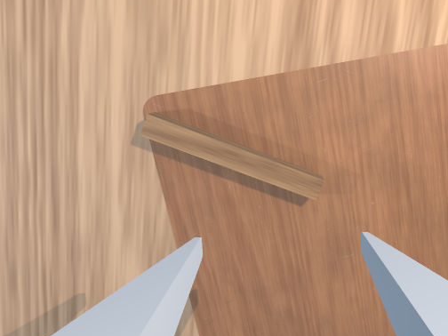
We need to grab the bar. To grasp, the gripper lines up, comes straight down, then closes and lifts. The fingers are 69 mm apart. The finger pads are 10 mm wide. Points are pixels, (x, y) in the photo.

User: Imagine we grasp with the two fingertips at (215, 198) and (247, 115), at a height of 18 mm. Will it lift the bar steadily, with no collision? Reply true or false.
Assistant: false
